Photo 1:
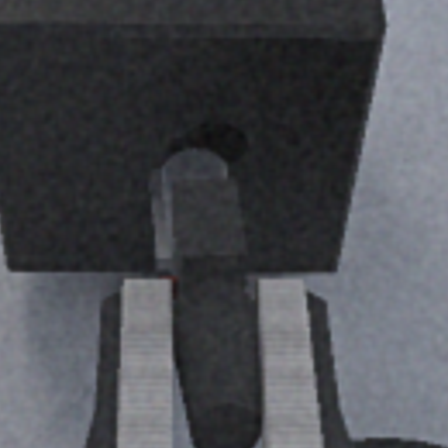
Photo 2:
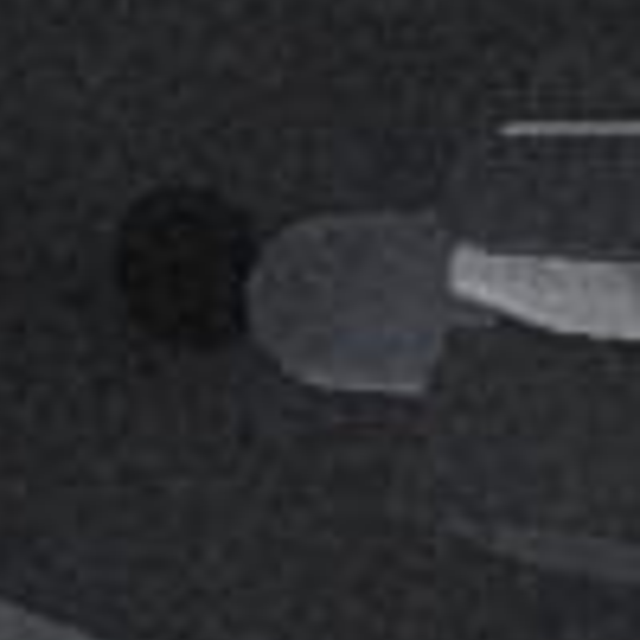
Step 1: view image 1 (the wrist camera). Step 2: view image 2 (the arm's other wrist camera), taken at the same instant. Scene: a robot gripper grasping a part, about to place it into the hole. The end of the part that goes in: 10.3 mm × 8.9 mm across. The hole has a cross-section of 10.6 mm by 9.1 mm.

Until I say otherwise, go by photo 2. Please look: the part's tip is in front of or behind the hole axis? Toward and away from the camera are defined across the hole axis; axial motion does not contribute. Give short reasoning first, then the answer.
Photo 2: tip at (331, 301), hole at (193, 268)
Photo 1: tip at (193, 172), hole at (214, 145)
Let g be the gap along the axis, d the offset away from photo 2's camera, and s the offset downward in photo 2
s ≈ 2.4 mm
In photo 2 it looks 5.5 mm out along the axis: 0.63 g + 0.77 d - 0.01 s = 5.5
In photo 1 it looks -2.9 mm across the axis (right is positive): -0.92 d - 0.4 s = -2.9
Solving: g = 6.2 mm, d = 2.1 mm
Answer: behind
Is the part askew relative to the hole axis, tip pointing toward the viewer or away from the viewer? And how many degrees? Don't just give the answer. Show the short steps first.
If it were straight, the part would be seen about 41° from end-on
It's seen about 35° from end-on
Its tail end leans 41 - 35 = 6° toward the viewer, so its tip points away from the viewer
Answer: away, 6 degrees
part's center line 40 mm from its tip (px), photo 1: (224, 418)
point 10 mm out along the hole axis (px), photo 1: (216, 201)
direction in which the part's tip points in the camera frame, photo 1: [-0.07, -0.72, 0.69]
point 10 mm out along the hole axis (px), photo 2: (347, 252)
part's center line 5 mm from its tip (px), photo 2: (405, 303)
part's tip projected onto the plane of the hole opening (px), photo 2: (238, 309)
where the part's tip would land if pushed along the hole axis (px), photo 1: (193, 139)
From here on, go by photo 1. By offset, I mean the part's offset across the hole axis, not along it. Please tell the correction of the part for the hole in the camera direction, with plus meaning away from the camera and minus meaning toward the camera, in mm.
+1.3 mm
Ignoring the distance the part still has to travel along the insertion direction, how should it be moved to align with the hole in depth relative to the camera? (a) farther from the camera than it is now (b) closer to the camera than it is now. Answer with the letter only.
a
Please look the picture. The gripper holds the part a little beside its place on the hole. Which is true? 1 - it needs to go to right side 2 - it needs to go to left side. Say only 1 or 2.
1
